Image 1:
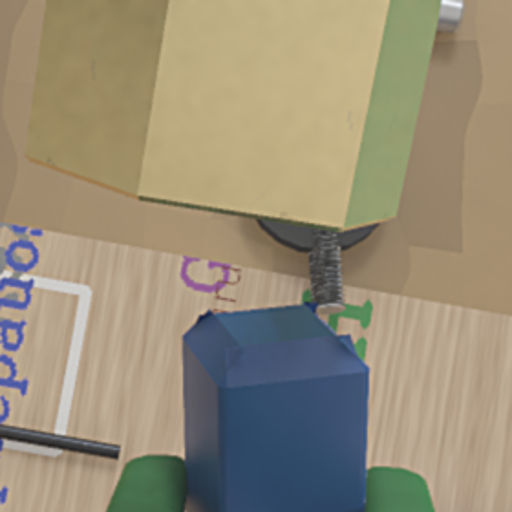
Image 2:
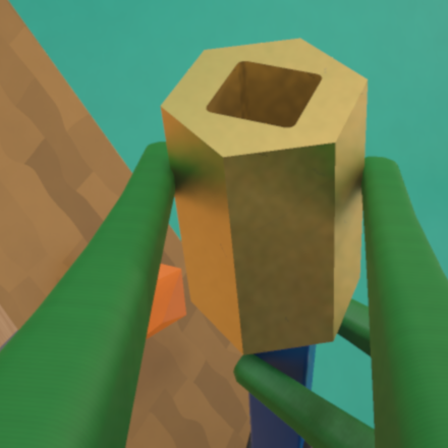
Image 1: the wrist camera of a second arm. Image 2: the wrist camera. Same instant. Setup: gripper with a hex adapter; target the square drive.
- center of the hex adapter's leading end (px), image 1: [213, 191]
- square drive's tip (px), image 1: [273, 324]
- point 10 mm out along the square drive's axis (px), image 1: [274, 161]
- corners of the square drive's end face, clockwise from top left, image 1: [195, 309], [313, 297], [355, 339], [229, 353]
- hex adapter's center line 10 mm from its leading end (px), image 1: [245, 14]
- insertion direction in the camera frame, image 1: [0.02, 0.90, 0.44]
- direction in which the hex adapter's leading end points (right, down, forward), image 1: [-0.17, 0.94, 0.30]
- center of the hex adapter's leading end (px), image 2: [276, 290]
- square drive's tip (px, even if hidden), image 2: [284, 296]
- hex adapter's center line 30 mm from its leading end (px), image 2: [265, 105]
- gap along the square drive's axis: 8.5 mm
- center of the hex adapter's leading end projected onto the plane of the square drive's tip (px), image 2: [275, 319]
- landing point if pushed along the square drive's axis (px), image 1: [215, 328]
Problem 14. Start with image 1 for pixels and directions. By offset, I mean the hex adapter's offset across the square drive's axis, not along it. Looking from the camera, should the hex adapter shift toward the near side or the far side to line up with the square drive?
Far side
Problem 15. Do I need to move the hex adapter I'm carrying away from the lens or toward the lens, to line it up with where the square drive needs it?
I need to move it away from the lens.
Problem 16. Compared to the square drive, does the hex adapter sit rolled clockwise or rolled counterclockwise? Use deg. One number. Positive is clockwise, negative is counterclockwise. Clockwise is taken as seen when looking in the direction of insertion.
8
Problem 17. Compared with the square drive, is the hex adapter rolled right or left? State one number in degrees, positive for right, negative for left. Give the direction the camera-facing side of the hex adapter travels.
-8
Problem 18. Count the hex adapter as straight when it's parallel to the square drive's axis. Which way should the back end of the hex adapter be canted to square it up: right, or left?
It should be canted left.
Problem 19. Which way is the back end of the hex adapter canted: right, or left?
It's canted right.
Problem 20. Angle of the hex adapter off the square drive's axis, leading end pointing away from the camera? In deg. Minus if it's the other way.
-9
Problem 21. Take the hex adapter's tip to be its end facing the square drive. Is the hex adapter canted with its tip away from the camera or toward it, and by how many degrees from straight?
Tip toward the camera, 9°
